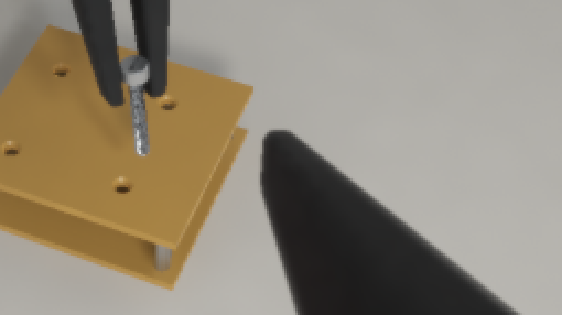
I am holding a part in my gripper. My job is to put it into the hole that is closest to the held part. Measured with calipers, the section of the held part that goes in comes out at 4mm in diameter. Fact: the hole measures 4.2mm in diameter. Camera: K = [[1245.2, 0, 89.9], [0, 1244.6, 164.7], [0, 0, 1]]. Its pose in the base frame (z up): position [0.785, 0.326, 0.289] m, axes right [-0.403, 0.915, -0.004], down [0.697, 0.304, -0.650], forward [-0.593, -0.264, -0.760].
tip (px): (142, 151)
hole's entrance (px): (122, 185)
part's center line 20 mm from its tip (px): (137, 96)
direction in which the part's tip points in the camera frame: [0.10, 0.70, 0.70]
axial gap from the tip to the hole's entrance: 12.6 mm
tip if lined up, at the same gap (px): (123, 155)
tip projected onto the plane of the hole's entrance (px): (141, 180)
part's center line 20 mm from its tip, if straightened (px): (144, 100)
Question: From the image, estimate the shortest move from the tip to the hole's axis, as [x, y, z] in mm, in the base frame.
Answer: [3.6, -4.2, 0.0]
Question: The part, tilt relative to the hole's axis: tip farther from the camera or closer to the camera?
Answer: closer
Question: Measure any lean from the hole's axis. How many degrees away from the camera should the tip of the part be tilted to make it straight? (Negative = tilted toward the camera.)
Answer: 4°
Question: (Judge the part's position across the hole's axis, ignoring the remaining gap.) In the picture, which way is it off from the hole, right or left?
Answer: right
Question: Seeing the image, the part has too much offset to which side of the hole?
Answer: The right
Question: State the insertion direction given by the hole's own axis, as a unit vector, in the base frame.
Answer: [0.00, 0.00, -1.00]
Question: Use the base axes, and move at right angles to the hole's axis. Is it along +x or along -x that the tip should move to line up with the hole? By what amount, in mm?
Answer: 3.6 mm +x
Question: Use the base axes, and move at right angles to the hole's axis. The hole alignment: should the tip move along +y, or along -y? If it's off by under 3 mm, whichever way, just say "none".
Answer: -y
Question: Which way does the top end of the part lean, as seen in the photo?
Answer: Left
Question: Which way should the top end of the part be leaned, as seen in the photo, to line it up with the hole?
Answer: Right
